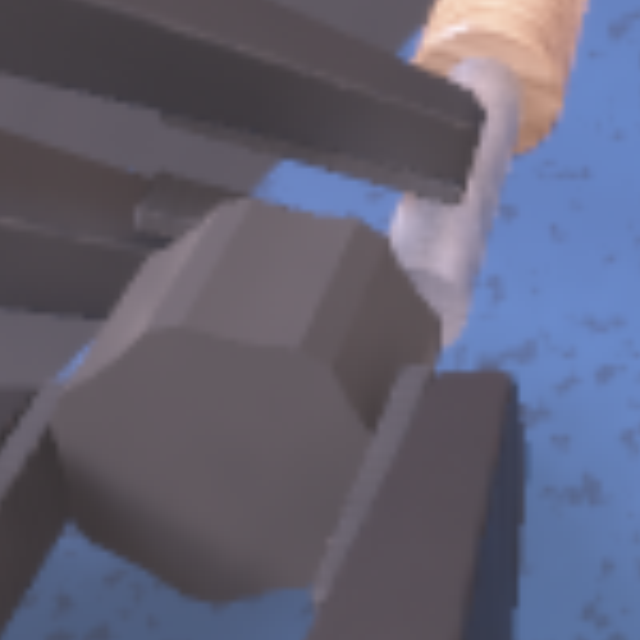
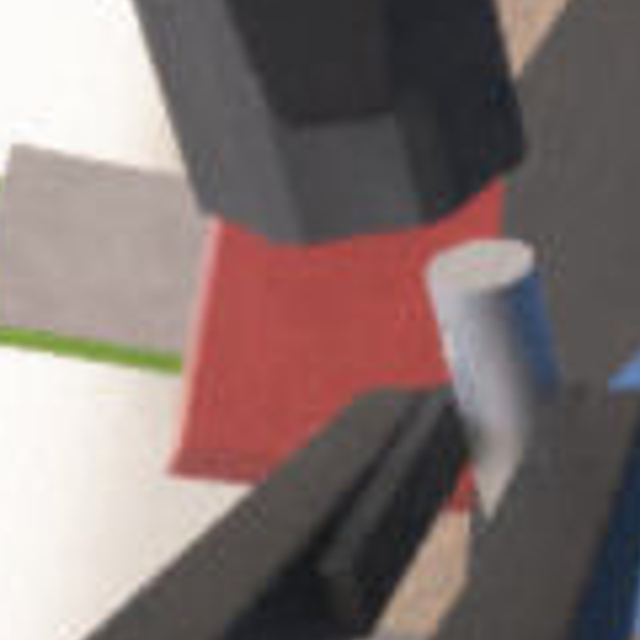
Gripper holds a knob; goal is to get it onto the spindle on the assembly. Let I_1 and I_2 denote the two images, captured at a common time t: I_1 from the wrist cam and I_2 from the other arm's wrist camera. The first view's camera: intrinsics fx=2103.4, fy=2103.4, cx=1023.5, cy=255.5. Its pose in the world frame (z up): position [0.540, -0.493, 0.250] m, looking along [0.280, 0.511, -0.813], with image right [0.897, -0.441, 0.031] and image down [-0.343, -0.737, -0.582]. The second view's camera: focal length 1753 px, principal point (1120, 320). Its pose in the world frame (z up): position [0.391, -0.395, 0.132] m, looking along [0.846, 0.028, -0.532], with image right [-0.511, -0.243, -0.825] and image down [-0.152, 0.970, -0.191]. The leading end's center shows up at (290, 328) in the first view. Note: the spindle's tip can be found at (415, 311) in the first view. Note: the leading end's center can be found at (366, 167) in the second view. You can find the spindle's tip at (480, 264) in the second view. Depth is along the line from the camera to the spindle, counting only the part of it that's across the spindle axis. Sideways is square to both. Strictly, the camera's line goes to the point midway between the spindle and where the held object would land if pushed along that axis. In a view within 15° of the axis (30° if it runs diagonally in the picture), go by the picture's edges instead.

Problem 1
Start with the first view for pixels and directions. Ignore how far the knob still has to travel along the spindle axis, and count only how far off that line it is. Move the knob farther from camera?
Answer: Yes

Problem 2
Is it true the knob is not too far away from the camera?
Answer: Yes

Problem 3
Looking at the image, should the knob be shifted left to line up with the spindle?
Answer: No
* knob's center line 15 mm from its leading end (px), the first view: (240, 431)
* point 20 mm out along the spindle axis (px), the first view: (374, 438)
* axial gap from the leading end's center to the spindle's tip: 13.3 mm
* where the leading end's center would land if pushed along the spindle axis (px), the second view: (405, 319)
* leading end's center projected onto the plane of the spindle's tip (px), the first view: (323, 249)
